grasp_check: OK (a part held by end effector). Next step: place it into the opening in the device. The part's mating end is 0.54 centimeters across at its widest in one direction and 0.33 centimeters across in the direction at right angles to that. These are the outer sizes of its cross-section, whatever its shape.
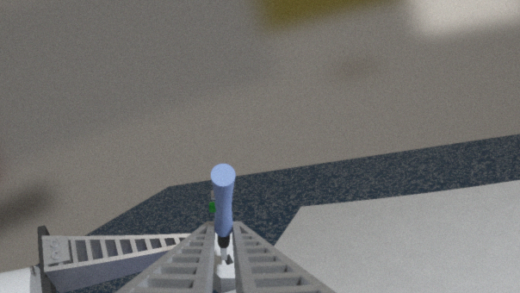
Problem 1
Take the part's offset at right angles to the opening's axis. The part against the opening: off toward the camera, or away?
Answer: toward the camera
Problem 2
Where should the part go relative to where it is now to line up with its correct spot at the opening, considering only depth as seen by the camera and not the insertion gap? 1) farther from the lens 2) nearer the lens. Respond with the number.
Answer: 1
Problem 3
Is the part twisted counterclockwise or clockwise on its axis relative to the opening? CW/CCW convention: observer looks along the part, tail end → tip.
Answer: Clockwise
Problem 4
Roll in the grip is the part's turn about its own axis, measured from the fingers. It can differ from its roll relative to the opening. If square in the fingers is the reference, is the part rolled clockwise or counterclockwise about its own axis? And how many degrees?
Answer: Unclear from this view: somewhere between 5° clockwise and 22° counterclockwise. I'd look again from closer, or from another side.
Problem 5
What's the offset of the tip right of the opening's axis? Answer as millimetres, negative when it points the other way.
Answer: -2.4
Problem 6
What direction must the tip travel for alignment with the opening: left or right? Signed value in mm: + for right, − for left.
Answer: 2.4
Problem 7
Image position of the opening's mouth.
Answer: [228, 259]
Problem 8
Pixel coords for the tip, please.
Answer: [223, 256]
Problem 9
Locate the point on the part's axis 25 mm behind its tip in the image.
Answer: [223, 233]
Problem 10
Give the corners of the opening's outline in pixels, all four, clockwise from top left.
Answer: [222, 256], [229, 253], [233, 262], [226, 265]
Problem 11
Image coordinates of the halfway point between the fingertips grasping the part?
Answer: [223, 229]
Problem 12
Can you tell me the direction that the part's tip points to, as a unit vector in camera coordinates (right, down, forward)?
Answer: [-0.01, 0.65, 0.76]
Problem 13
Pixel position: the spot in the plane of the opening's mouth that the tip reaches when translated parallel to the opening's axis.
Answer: [223, 261]
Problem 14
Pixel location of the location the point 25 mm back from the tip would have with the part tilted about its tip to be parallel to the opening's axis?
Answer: [223, 233]
